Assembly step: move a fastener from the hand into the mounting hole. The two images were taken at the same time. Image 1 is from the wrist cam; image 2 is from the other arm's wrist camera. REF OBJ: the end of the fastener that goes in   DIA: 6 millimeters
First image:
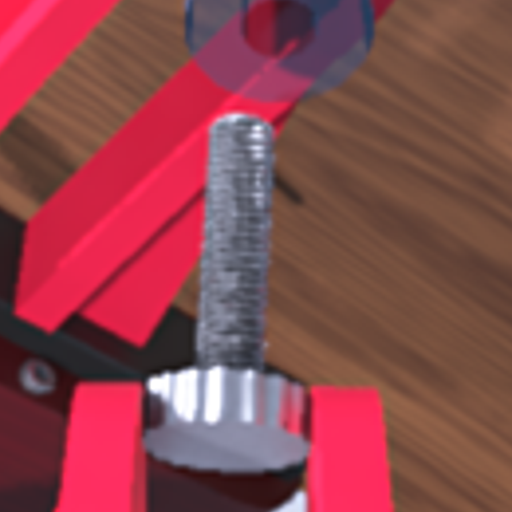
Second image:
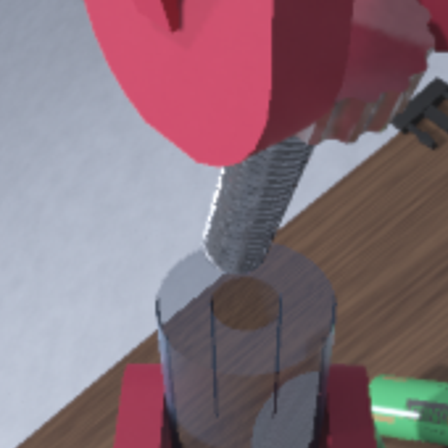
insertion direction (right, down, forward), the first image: [0.01, -0.76, 0.65]
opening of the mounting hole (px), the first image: (279, 28)
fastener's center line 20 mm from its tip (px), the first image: (231, 332)
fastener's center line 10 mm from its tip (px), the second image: (256, 185)
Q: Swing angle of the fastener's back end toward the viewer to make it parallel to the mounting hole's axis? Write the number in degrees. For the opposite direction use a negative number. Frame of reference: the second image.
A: -16.5
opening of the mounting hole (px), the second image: (246, 302)
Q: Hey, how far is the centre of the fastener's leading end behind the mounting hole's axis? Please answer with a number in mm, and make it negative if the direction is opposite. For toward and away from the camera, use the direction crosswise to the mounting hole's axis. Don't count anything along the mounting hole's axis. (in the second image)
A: -4.3
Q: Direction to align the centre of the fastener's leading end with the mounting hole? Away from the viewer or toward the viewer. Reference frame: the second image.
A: away
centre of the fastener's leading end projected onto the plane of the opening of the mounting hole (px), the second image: (235, 335)
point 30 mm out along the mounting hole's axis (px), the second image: (247, 49)
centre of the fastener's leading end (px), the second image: (234, 246)
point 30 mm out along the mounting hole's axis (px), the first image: (286, 244)
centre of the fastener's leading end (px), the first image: (241, 130)
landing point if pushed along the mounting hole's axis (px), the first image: (242, 50)
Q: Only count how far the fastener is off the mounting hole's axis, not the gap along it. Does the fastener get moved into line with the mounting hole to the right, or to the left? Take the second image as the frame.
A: right
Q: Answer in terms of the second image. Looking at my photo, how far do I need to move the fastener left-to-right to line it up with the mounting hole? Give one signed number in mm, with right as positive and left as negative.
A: +1.1 mm
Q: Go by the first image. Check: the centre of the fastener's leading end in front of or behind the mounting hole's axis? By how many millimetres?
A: 2.5 mm behind
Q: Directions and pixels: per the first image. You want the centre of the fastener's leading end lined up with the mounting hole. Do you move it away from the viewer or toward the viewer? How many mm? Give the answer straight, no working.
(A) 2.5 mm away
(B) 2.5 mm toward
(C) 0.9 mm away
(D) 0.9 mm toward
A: B
